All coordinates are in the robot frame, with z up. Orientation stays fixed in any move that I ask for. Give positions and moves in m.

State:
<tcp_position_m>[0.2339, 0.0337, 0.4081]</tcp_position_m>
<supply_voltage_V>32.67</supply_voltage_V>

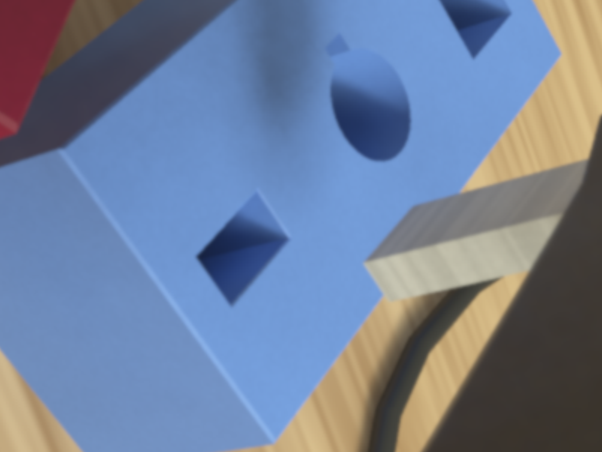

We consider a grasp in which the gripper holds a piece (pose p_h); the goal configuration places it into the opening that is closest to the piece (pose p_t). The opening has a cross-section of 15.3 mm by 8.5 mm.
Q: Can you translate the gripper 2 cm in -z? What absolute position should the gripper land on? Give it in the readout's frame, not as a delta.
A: [0.2339, 0.0337, 0.3881]

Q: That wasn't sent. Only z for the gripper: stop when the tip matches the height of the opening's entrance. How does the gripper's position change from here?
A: [0.0000, 0.0000, -0.0204]

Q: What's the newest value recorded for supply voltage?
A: 32.67 V
